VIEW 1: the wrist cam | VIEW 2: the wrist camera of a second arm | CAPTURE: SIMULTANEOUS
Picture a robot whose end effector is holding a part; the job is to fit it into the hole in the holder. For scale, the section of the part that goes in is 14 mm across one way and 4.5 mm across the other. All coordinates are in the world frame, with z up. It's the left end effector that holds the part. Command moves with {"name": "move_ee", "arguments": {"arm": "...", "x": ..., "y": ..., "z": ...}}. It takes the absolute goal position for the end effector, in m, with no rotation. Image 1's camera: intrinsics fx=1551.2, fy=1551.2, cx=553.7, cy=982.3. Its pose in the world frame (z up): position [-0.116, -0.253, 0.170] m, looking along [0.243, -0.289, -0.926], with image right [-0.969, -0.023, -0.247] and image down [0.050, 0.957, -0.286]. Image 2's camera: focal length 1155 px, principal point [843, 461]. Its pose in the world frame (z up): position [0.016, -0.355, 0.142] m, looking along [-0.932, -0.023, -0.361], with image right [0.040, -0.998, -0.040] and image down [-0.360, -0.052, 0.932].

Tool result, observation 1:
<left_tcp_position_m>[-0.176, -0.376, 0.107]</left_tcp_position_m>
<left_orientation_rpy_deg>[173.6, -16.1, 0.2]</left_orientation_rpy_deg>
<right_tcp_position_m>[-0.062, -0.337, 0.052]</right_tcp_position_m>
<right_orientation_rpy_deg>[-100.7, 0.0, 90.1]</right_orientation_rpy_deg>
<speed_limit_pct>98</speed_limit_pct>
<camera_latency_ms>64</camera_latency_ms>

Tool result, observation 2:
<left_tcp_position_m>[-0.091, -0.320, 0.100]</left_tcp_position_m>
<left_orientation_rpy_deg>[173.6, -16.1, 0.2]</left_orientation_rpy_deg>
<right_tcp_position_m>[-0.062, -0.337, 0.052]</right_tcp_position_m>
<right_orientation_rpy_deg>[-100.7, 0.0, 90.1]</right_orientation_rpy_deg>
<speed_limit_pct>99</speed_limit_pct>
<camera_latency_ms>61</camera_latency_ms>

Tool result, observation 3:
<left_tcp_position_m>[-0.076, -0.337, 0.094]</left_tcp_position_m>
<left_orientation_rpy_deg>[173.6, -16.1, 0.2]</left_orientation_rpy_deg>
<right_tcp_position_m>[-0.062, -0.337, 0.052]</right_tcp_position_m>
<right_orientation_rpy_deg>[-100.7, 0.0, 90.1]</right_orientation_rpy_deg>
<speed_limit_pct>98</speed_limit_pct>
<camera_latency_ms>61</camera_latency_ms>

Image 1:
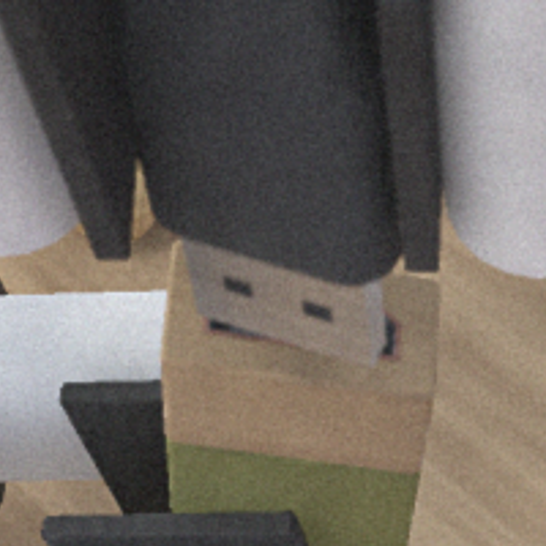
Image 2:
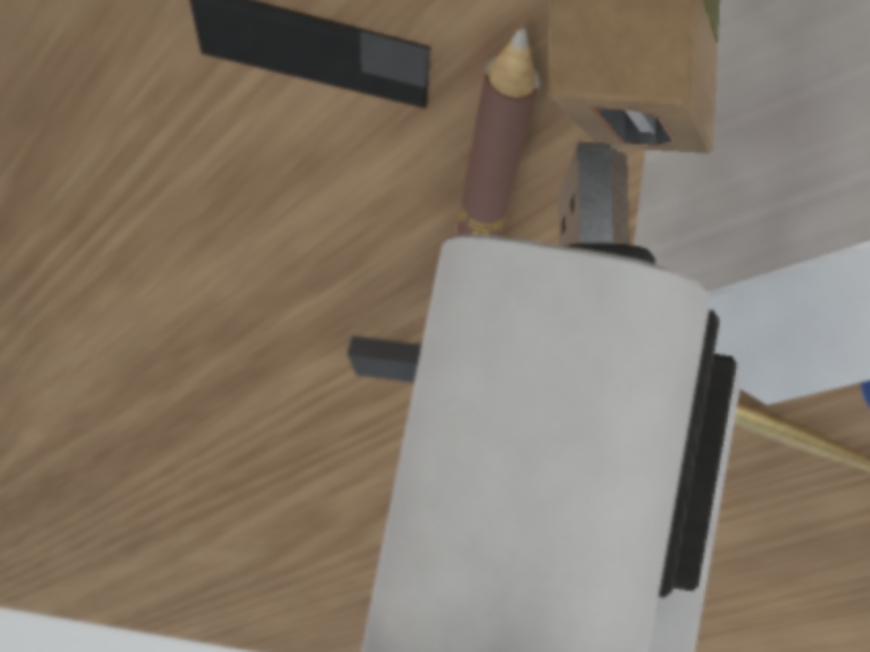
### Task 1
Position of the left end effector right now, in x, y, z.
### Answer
[-0.076, -0.337, 0.094]

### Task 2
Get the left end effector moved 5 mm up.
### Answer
{"name": "move_ee", "arguments": {"arm": "left", "x": -0.076, "y": -0.337, "z": 0.099}}

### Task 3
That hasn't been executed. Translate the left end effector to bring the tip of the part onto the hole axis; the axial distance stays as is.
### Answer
{"name": "move_ee", "arguments": {"arm": "left", "x": -0.076, "y": -0.341, "z": 0.094}}
